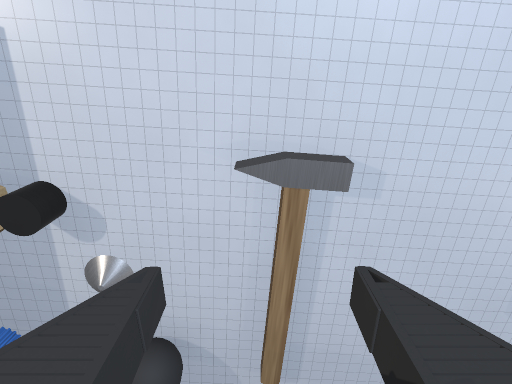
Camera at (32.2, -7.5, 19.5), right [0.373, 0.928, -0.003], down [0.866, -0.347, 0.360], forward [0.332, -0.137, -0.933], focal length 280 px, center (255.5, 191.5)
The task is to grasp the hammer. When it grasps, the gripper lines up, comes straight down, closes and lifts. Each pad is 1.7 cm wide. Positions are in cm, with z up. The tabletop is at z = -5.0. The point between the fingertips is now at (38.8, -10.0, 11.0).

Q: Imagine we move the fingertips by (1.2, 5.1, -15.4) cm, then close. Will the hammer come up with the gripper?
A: No.

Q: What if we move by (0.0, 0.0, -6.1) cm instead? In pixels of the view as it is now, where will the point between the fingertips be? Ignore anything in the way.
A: (257, 214)

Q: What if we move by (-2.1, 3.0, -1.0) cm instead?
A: (312, 198)

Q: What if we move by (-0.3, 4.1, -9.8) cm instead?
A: (311, 167)
